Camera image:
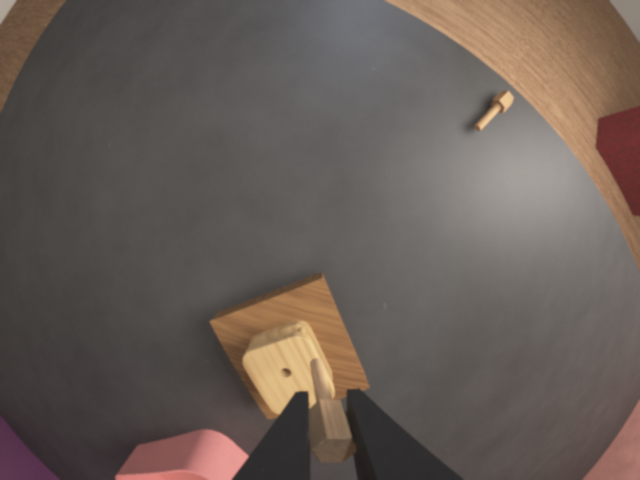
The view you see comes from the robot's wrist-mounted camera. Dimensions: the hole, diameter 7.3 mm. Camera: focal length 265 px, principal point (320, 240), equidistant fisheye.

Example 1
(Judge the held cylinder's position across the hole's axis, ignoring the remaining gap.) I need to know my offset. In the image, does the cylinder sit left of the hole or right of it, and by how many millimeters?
Right of it, 16.8 mm

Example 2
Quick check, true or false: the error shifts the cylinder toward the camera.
True

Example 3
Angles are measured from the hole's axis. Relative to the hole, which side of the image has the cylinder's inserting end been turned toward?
Left

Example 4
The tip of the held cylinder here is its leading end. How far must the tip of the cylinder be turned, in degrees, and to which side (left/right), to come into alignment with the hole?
5 degrees, right
